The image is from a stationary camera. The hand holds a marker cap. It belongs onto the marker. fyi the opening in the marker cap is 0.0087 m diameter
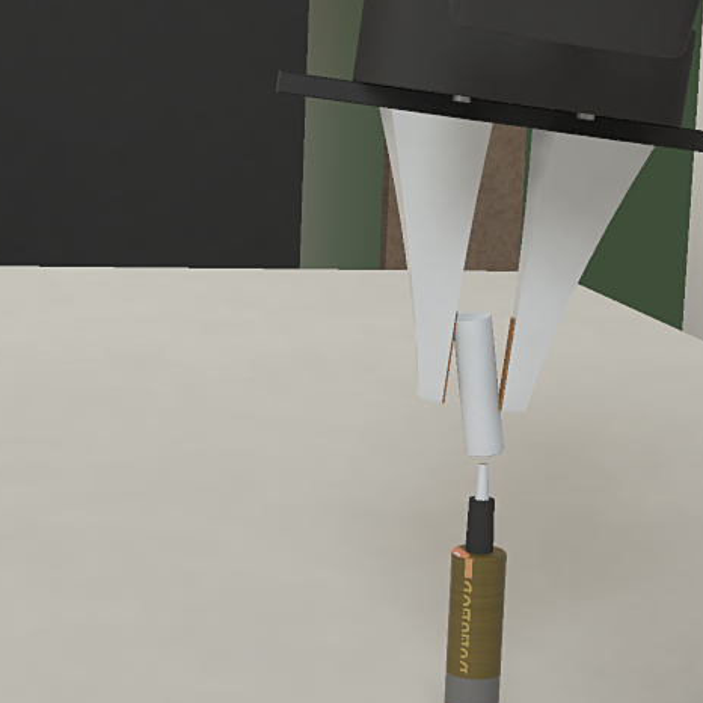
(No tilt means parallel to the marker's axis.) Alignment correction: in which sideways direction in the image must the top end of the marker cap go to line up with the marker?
Right

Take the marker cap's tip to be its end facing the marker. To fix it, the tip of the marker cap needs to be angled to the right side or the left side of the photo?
It needs to be angled to the left side.

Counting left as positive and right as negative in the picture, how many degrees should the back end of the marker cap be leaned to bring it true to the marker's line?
-8°

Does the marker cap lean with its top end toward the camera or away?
toward
